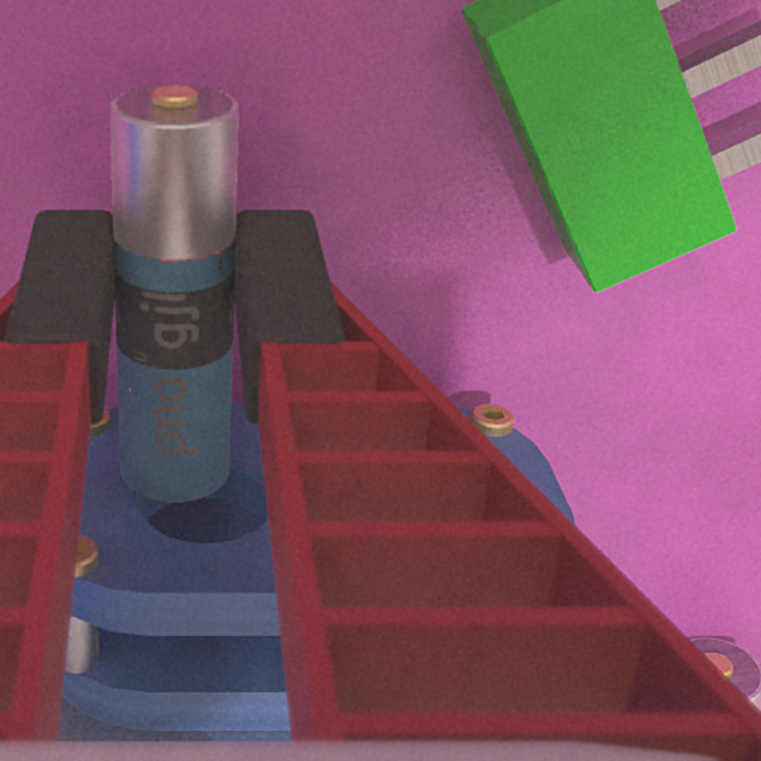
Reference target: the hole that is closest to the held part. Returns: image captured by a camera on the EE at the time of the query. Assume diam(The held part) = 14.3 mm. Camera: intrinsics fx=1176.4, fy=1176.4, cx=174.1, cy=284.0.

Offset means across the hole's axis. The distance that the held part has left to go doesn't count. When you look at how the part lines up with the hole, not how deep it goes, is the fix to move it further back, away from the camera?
No

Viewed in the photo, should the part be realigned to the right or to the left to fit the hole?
Right

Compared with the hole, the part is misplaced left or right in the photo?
Left

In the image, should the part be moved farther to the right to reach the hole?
Yes
